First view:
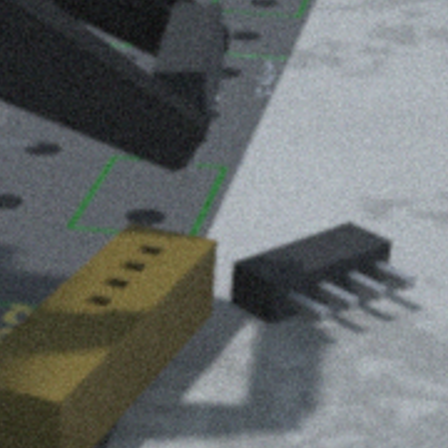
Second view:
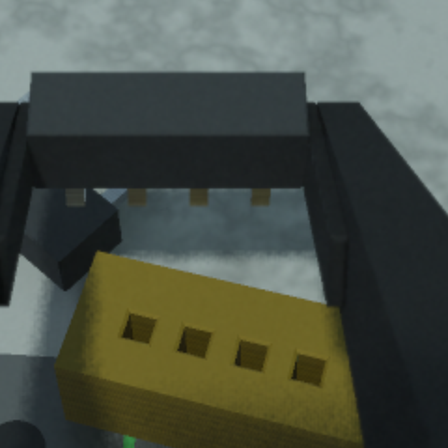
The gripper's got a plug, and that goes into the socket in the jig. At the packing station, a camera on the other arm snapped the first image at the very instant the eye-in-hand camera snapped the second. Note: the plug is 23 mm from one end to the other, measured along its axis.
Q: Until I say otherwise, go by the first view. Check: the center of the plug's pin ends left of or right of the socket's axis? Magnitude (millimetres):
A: right, 11.1 mm
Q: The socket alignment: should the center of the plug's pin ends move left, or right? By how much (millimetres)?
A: left, 11.1 mm
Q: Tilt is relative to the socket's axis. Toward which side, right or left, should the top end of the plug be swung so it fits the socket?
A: right
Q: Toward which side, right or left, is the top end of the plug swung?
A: left
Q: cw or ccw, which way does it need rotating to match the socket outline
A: cw
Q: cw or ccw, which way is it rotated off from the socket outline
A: ccw
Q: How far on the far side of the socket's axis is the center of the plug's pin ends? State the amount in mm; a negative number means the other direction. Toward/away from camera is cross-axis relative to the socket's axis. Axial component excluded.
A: +5.5
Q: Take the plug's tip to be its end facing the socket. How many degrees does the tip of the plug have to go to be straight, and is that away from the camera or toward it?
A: 2.1°, toward the camera
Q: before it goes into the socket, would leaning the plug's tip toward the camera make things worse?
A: no
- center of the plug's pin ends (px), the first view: [191, 157]
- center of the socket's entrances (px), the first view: [126, 273]
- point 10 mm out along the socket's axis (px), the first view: [127, 223]
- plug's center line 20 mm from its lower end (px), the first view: [189, 49]
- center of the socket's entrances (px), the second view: [222, 346]
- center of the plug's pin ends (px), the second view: [168, 198]
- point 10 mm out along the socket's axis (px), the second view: [221, 310]
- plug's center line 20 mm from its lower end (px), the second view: [168, 113]
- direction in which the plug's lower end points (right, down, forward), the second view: [0.00, 0.62, 0.79]
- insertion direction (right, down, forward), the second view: [0.04, 0.67, 0.74]
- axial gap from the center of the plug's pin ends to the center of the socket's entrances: 20.9 mm
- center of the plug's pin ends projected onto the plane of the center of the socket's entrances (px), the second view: [174, 281]
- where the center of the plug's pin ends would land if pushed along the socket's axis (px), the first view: [184, 262]
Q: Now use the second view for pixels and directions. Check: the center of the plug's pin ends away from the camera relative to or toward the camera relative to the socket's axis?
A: away
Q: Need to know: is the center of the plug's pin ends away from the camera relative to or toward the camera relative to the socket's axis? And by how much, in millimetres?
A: away, 10.7 mm
